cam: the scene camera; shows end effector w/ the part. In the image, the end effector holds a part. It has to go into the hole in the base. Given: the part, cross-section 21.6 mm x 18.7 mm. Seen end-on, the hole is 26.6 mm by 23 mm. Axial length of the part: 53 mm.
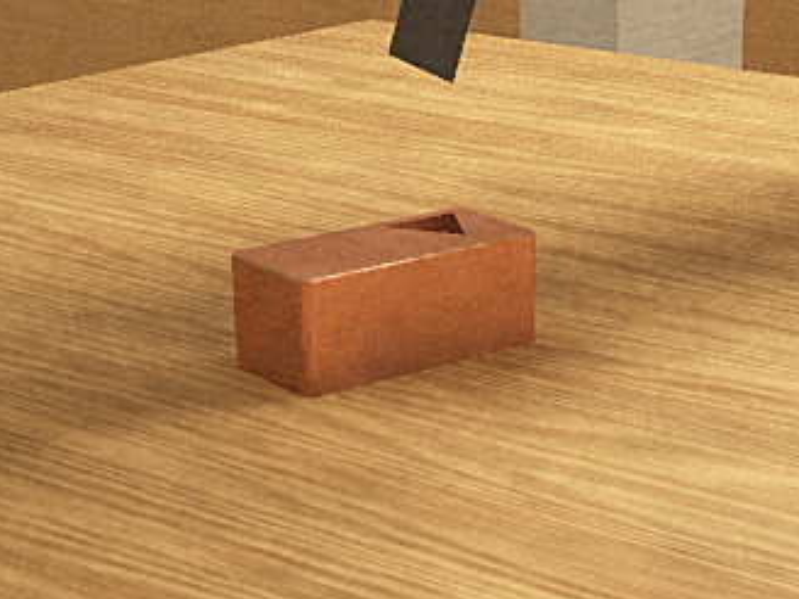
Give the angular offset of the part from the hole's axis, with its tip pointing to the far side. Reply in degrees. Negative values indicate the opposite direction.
9.2

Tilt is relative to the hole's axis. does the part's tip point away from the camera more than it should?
yes

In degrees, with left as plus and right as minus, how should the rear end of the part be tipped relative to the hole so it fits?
+15.6°

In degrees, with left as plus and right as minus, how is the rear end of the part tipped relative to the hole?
-15.6°

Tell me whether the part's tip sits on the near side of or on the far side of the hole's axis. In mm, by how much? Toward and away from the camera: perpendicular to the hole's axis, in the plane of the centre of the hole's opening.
Unclear from this view: somewhere between 4.0 mm to the near side and 8.0 mm to the far side. I'd look again from closer, or from another side.
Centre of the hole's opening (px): (433, 224)
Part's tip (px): (430, 65)
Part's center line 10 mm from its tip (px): (439, 32)
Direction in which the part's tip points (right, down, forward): [-0.29, 0.81, 0.52]
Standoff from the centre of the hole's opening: 47.1 mm
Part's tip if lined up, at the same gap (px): (430, 63)
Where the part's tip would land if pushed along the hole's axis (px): (433, 226)
